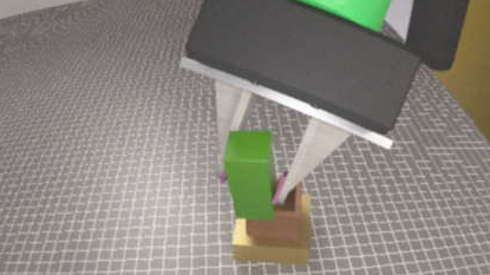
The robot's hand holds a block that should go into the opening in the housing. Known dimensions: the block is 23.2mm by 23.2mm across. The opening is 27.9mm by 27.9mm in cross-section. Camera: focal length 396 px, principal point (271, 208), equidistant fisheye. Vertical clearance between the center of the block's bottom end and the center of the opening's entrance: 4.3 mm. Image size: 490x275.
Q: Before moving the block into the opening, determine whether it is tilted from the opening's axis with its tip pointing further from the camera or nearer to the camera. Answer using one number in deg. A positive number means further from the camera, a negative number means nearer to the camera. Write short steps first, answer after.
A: Tip at (257, 204)
50 mm back along its center line: (248, 149)
If it were straight, that would be at (256, 141)
The difference has a component of 7.1 px nearer to the camera
At about 1.14 px/mm, that's 7.1 / 1.14 = 6.2 mm
Its top leans asin(6.2 / 50) = 7° that way, so its tip points further from the camera
So: 7
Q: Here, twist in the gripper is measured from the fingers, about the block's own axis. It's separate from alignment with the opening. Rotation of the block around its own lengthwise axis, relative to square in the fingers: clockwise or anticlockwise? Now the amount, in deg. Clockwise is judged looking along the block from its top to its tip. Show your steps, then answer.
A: Across its tip, its midline runs from (239, 204) to (274, 205)
Square in the fingers, that would run from (240, 200) to (273, 208)
So it's rolled about 14° anticlockwise
So: 14° anticlockwise
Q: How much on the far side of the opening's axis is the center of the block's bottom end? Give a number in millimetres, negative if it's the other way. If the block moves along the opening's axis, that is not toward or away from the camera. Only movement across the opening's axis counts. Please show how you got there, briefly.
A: Tip at (257, 204), opening at (274, 194)
Gap along the axis ≈ 4.3 mm
Pushed straight in, it lands at (257, 209)
Its miss has a component of 14.7 px nearer to the camera
Scale that way ≈ 1.11 px/mm
Offset = 14.7 / 1.11 = 13.2 mm
So: -13.2
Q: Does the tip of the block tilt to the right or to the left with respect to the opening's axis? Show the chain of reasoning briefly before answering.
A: Tip at (257, 204)
50 mm back along its center line: (248, 149)
If it were straight, that would be at (256, 141)
The difference has a component of 7.9 px to the left
At about 1.86 px/mm, that's 7.9 / 1.86 = 4.2 mm
Its top leans asin(4.2 / 50) = 5° that way, so its tip points to the right
So: Right
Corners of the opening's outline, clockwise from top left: (255, 179), (296, 181), (295, 211), (251, 208)
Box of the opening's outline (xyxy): [251, 179, 296, 211]
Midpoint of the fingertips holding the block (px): (249, 190)
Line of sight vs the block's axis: 37°
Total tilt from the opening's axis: 9°
